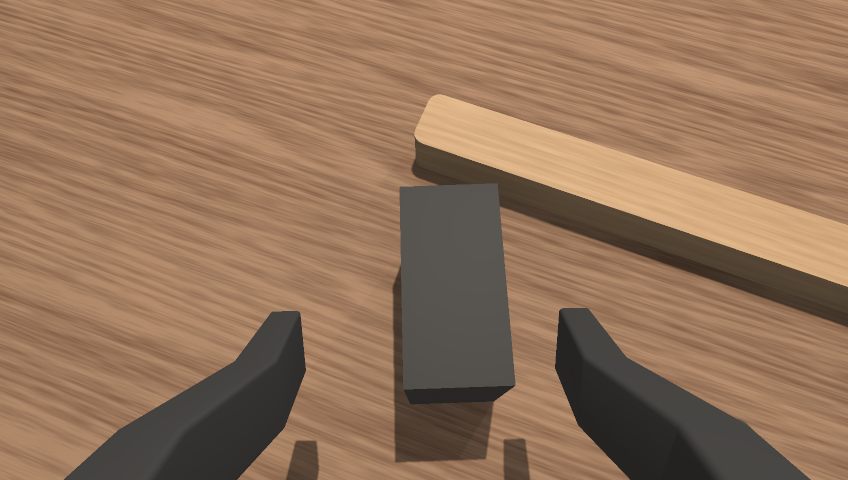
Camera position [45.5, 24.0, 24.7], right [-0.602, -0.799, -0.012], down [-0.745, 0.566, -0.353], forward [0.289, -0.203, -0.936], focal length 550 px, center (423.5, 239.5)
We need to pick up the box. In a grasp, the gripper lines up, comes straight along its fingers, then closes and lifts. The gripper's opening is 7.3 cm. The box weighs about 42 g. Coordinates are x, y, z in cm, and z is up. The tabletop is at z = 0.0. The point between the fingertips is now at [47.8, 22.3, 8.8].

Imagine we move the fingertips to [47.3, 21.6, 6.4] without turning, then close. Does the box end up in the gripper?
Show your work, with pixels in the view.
Open fingertips: [345, 354] and [567, 352]
Their height above the table: 6.4 cm
Way in: clear.
The fingers overlap it by 0.8 cm from their tips.
Width at the pads: 3.5 cm
Once gripped, the pads press on it head-on.
Weight: about 42 g
Center of mass: [450, 302]
The pads can hold that.
Answer: Yes

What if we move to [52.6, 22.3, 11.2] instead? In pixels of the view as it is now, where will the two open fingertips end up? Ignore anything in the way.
[191, 188] and [458, 185]

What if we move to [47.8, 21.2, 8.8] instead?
[336, 319] and [586, 316]

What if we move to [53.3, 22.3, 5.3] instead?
[245, 243] and [438, 241]

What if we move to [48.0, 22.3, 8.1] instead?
[304, 341] and [547, 338]

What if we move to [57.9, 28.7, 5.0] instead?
[43, 250] and [233, 248]

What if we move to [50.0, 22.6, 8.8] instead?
[257, 288] and [501, 285]

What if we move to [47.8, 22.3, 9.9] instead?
[294, 335] and [565, 332]

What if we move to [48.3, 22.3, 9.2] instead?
[292, 327] and [549, 325]
